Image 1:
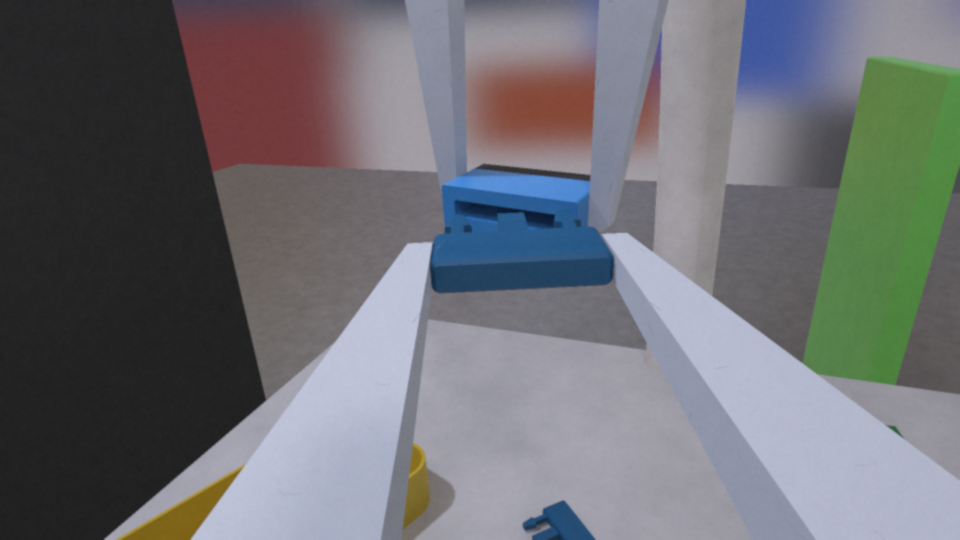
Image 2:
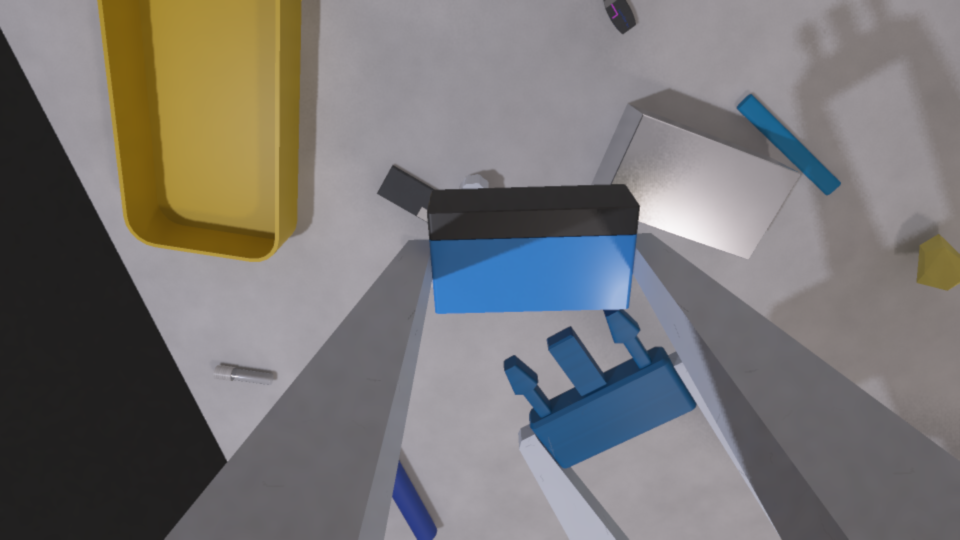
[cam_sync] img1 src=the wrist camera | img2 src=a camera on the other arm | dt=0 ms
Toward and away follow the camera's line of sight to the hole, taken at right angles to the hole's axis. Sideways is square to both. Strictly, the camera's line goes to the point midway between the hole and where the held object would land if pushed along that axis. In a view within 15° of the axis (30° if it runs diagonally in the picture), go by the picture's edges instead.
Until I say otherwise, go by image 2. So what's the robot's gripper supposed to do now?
Swing the grasped workpiece's back end 32° to the left, pivoting on its leading end. Move the grasped workpiece 6.9 mm to the left and 2.3 mm away from the viewer. Then slide it straight in.
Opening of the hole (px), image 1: [505, 216]
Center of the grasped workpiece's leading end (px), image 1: [510, 221]
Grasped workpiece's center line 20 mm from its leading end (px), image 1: [516, 249]
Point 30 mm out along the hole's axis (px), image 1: [447, 257]
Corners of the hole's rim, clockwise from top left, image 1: [453, 199], [562, 215], [562, 234], [455, 216]
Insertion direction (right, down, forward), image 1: [0.51, -0.41, 0.76]
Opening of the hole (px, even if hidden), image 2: [529, 295]
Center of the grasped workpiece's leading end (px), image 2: [558, 336]
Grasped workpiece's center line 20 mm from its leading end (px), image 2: [599, 394]
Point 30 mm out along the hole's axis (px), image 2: [528, 396]
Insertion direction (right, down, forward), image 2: [-0.03, -0.88, -0.47]
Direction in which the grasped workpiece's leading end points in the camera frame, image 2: [-0.55, -0.75, -0.35]
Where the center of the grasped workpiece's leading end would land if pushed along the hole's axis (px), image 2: [560, 301]
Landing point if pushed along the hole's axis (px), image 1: [526, 209]
